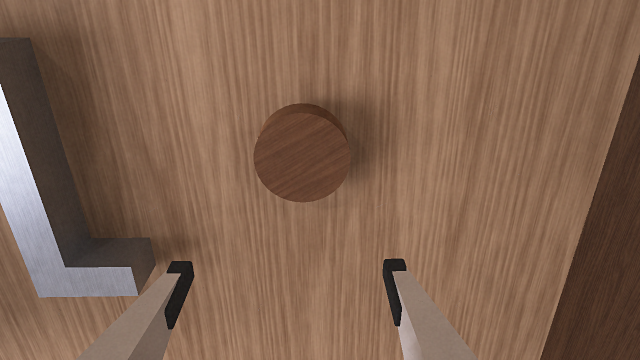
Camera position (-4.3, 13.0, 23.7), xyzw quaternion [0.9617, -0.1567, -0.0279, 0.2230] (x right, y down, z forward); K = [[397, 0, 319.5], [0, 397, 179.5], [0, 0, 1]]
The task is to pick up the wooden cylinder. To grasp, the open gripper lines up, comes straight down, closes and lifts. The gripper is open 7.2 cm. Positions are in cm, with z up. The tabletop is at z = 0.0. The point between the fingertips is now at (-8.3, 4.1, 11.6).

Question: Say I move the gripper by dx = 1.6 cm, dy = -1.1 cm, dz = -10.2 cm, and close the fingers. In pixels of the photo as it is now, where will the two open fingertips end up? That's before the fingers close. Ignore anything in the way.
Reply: (269, 170) and (385, 169)

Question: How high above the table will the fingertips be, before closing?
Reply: 1.4 cm

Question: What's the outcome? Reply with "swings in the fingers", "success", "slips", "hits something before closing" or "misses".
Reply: hits something before closing
